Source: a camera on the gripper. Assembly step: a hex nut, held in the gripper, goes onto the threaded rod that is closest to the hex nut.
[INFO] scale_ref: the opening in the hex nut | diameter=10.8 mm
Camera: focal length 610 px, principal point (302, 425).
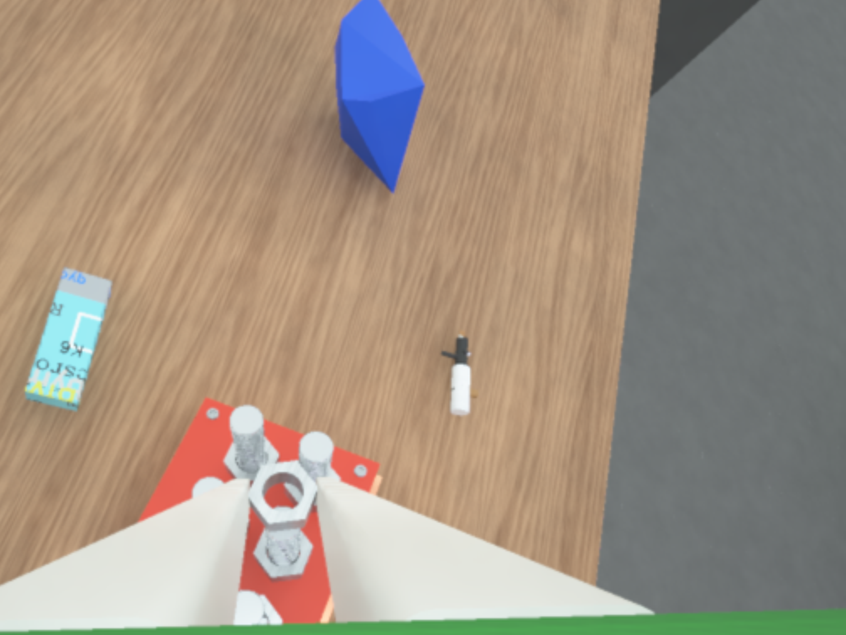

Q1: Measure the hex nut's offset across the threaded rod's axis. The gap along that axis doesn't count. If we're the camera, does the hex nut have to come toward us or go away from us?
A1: toward us

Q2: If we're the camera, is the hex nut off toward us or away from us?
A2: away from us

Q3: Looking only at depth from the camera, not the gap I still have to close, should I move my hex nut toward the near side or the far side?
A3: Toward the near side.
